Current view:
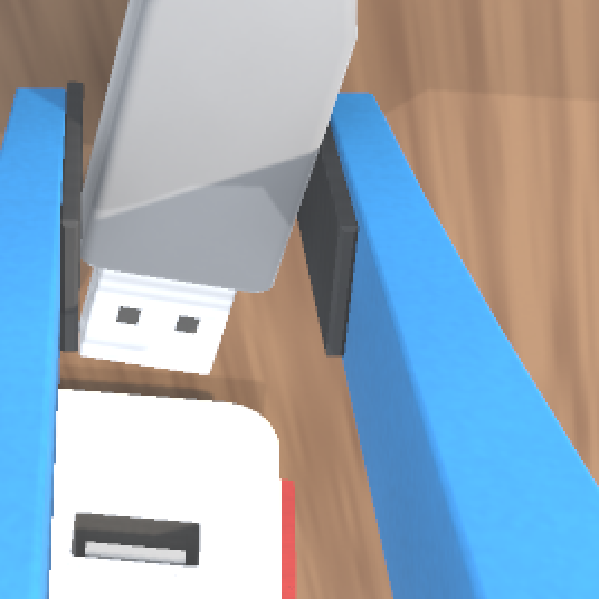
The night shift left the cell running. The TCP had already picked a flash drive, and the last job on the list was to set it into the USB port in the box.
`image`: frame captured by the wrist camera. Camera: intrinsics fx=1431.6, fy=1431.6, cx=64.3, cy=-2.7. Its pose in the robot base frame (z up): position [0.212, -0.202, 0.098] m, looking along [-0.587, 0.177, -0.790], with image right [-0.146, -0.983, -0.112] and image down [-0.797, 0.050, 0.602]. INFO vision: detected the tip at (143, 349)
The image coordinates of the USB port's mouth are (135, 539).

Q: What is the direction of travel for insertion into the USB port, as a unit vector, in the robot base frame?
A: [-0.99, 0.13, 0.00]
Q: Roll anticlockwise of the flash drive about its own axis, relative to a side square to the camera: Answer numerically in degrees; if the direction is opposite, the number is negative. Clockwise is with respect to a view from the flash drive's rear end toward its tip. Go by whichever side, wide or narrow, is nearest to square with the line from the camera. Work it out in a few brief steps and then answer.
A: Across its tip, its midline runs from (78, 339) to (207, 359)
Square to the camera, that would run from (80, 329) to (206, 370)
So it's rolled about 13° anticlockwise
Answer: 13
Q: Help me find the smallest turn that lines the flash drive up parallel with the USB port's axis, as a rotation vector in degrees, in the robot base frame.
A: [-1, -9, 11]
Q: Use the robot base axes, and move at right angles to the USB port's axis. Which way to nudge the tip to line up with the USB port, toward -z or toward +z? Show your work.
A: Move to the right ≈ -0.3 mm, along [-0.13, -0.99, -0.05]
Move further from the camera ≈ -6.3 mm, along [0.01, 0.05, -1.00]
z: -0.3 × -0.05 + -6.3 × -1.0 = 6.3 mm
Answer: +z
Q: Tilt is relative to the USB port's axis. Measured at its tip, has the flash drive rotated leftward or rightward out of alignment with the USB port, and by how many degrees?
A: Leftward, 11°
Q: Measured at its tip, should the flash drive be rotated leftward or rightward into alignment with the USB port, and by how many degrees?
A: Rightward, 11°
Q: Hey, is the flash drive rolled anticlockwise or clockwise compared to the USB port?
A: anticlockwise
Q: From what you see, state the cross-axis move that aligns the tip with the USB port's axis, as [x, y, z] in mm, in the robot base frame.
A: [0.0, 0.0, 6.3]
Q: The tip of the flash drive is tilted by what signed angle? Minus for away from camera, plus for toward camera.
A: +8°
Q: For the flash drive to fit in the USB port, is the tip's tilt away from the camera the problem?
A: No
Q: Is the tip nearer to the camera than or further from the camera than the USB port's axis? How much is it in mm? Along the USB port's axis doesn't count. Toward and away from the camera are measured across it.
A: further, 6.3 mm
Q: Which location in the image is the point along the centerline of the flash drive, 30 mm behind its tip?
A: (222, 77)
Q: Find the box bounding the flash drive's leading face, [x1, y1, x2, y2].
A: [78, 322, 209, 377]
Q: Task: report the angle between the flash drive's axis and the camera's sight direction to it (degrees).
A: 48 degrees
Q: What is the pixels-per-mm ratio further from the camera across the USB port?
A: 9.4
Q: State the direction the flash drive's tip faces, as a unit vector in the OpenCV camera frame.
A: [-0.19, 0.85, 0.49]
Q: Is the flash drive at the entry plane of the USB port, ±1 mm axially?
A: no
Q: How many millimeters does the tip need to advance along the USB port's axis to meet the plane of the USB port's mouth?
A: 20.4 mm
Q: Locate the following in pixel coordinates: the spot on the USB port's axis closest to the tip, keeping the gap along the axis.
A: (138, 407)
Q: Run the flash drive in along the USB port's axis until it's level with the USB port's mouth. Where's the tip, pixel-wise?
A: (140, 482)
